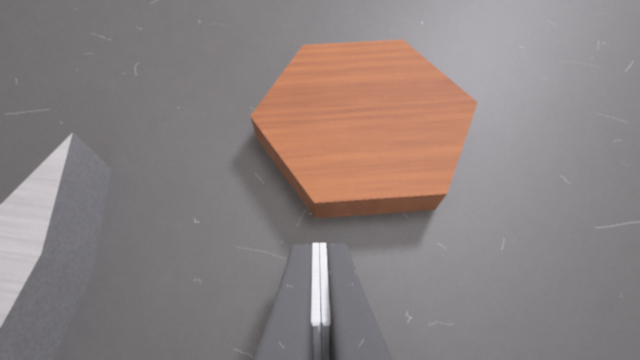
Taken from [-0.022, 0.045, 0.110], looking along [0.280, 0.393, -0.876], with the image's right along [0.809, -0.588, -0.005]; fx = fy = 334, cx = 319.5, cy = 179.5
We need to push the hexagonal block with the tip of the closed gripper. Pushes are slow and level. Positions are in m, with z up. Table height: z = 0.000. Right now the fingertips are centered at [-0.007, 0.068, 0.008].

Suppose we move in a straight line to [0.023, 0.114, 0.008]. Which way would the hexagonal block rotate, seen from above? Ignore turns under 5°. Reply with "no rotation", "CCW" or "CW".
CW
